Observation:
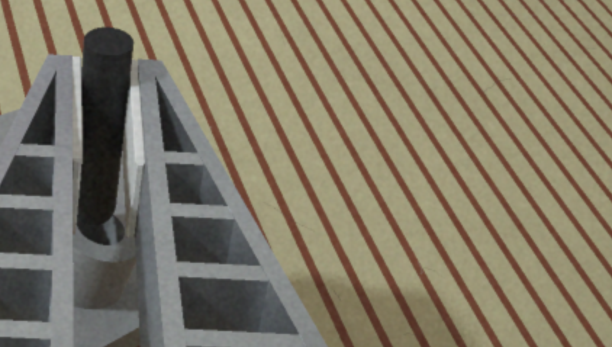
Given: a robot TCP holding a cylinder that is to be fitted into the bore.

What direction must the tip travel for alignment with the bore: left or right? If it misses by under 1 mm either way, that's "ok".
right
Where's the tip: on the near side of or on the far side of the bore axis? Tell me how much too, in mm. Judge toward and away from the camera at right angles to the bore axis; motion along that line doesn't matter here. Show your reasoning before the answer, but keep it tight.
Tip at (91, 219), bore at (100, 226)
Gap along the axis ≈ 2.4 mm
Pushed straight in, it lands at (87, 229)
Its miss has a component of 7.5 px to the near side
Scale that way ≈ 3.82 px/mm
Offset = 7.5 / 3.82 = 2.0 mm
Answer: 2.0 mm to the near side
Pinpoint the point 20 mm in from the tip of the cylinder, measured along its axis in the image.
(100, 128)
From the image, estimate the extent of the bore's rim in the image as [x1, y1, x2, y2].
[76, 207, 124, 245]
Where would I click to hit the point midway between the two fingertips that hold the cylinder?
(101, 93)
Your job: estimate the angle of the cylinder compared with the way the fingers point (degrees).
90
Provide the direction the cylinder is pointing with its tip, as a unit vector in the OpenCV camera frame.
[-0.05, 0.84, 0.53]
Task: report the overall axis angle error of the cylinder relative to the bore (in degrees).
12
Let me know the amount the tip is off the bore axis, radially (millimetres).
2.7
